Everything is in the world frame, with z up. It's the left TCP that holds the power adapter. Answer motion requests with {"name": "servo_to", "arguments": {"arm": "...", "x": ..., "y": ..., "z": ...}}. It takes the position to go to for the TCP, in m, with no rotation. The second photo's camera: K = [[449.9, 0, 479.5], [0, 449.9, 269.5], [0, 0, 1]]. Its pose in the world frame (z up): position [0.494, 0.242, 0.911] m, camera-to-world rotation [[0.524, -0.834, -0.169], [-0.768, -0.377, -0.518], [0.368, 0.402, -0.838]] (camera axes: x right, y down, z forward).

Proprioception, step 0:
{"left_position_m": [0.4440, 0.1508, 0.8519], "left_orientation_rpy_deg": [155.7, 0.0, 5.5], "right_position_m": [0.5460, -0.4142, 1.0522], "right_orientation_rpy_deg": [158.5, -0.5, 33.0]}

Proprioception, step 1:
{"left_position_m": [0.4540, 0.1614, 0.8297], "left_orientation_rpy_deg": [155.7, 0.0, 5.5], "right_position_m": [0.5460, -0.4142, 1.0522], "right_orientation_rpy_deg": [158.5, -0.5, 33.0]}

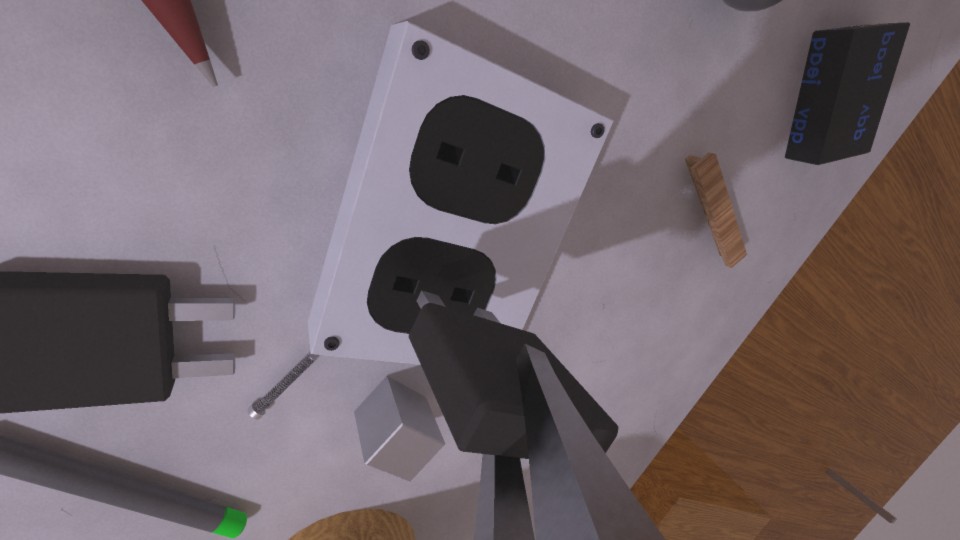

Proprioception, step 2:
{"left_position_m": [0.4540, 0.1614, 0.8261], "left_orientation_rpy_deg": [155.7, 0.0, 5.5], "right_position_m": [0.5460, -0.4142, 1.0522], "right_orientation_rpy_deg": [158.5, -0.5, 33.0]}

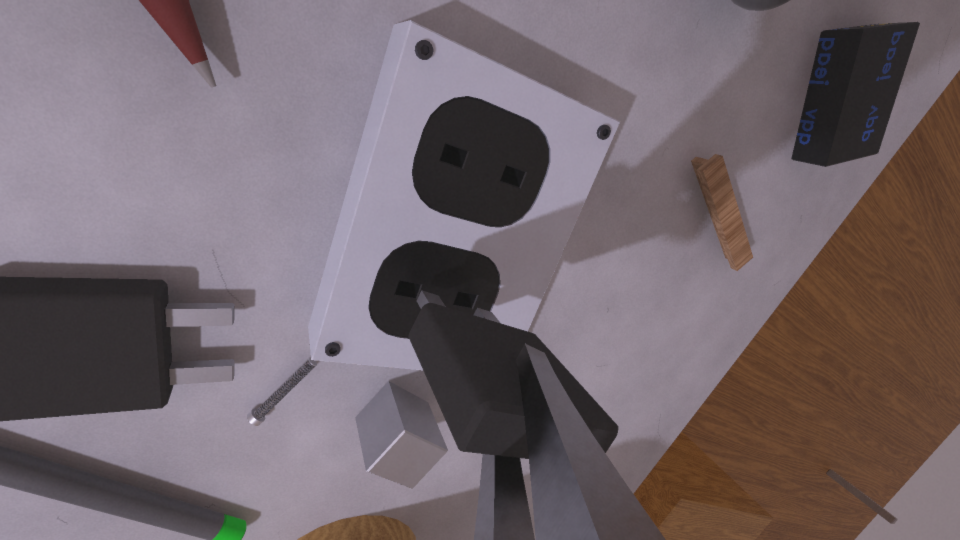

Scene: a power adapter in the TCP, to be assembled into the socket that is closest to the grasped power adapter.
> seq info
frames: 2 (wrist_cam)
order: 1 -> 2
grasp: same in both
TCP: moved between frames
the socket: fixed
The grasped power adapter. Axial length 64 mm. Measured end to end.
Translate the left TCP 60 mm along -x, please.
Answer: {"name": "servo_to", "arguments": {"arm": "left", "x": 0.3940, "y": 0.1614, "z": 0.8261}}

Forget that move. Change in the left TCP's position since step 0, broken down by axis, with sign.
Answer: [0.0100, 0.0106, -0.0258]
